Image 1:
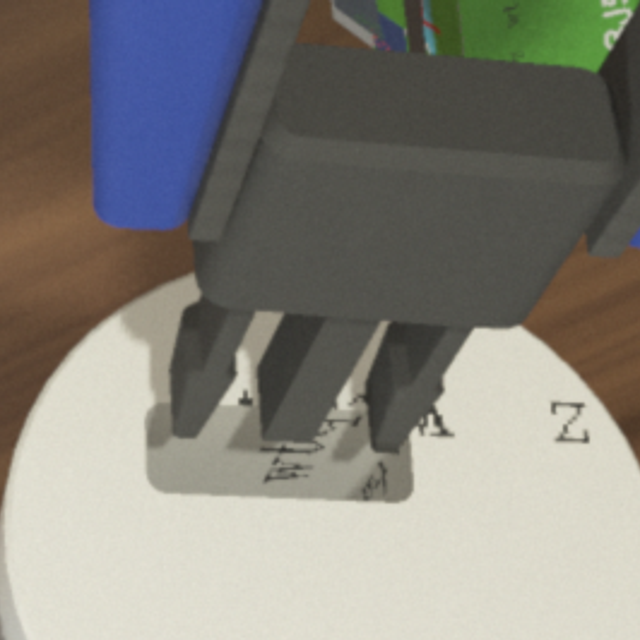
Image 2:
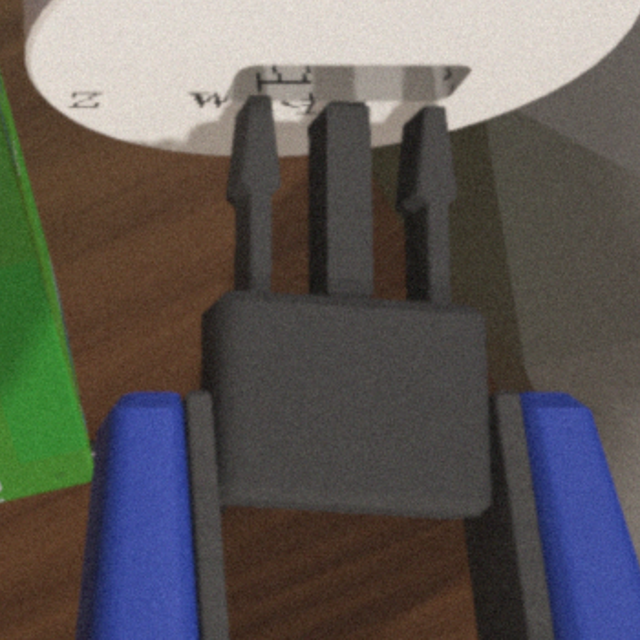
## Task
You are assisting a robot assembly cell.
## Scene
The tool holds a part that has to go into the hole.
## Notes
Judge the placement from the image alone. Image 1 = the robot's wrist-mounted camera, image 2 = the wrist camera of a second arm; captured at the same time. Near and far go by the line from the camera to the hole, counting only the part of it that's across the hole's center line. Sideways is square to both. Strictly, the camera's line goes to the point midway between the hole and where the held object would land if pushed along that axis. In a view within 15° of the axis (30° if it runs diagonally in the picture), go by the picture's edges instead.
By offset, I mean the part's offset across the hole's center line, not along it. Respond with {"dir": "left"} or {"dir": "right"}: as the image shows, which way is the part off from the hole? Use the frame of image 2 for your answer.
{"dir": "left"}

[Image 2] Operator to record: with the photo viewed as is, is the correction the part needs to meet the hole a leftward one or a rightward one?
Rightward

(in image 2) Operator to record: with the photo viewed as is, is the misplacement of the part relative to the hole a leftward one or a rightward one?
Leftward

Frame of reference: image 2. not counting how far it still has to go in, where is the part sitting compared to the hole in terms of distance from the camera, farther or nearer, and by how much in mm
farther, 3 mm

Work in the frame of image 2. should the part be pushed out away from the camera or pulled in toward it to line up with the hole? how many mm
pulled in toward the camera, 3 mm

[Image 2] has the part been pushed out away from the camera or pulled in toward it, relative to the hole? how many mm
pushed out away from the camera, 3 mm

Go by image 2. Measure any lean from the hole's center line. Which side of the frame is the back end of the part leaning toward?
Left

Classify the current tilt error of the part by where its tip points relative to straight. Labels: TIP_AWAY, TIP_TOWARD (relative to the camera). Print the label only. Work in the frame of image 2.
TIP_TOWARD

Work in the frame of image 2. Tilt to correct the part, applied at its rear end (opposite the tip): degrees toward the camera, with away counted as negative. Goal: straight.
4°
